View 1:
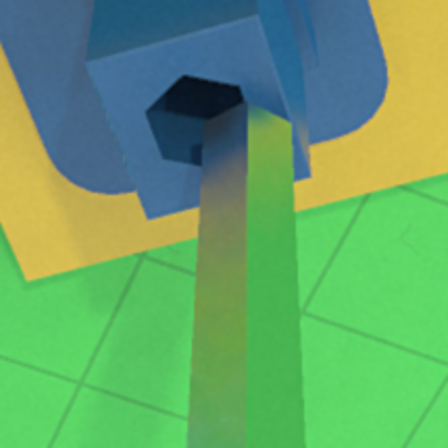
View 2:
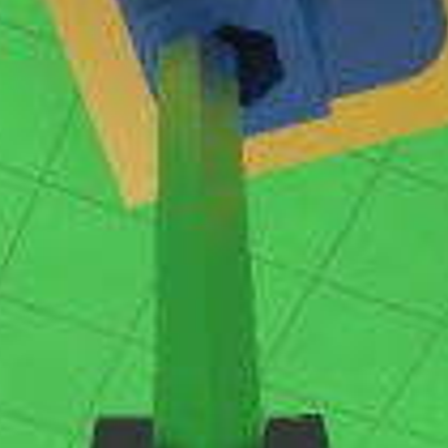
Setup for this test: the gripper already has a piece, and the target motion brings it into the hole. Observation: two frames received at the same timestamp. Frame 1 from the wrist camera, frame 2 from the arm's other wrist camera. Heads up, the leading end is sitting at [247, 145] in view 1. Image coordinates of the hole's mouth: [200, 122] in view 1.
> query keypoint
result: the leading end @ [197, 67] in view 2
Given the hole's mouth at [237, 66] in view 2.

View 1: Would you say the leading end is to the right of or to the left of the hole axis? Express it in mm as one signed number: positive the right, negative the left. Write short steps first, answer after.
Leading end at [247, 145], hole at [200, 122]
Gap along the axis ≈ 3.2 mm
Pushed straight in, it lands at [247, 133]
Its miss has a component of 46.5 px to the right
Scale that way ≈ 7.88 px/mm
Offset = 46.5 / 7.88 = 5.9 mm
Answer: 5.9

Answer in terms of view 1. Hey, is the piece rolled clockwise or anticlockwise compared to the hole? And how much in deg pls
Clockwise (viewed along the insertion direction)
17° clockwise

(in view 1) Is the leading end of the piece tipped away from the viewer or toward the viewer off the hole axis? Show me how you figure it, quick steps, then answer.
Leading end at [247, 145]
50 mm back along its center line: [246, 373]
If it were straight, that would be at [252, 390]
The difference has a component of 16.7 px toward the viewer
At about 7.9 px/mm, that's 16.7 / 7.9 = 2.1 mm
Its rear end leans asin(2.1 / 50) = 2° that way, so its leading end points away from the viewer
Answer: Away

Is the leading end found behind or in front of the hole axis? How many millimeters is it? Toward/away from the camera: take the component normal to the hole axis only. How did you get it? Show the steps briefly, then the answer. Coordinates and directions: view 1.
View 1: leading end at [247, 145], hole at [200, 122]
View 2: leading end at [197, 67], hole at [237, 66]
Let g be the gap along the axis, d the offset away from view 1's camera, and s the offset to the right in view 1
s ≈ 5.9 mm
In view 1 it looks 2.7 mm out along the axis: 0.48 g + 0.88 d - 0.02 s = 2.7
In view 2 it looks -0.2 mm out along the axis: 0.47 g - 0.88 d - 0.06 s = -0.2
Solving: g = 3.1 mm, d = 1.5 mm
Answer: 1.5 mm behind
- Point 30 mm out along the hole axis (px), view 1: [197, 252]
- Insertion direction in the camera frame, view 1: [0.00, -0.53, 0.85]
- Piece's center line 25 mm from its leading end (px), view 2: [200, 165]
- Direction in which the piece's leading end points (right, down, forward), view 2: [-0.01, -0.56, 0.83]
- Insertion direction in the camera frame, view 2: [0.00, -0.53, 0.85]
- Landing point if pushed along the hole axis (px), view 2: [197, 57]

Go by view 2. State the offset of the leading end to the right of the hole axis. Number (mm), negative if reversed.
-5.8

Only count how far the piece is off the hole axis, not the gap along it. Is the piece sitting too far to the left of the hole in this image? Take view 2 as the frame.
Yes
